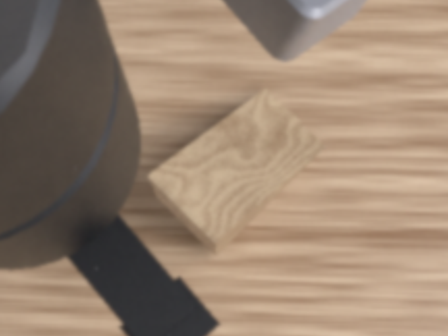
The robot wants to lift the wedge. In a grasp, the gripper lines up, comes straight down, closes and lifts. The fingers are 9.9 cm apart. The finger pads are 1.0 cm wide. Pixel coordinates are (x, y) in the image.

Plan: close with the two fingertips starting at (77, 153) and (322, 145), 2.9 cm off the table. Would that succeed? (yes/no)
no
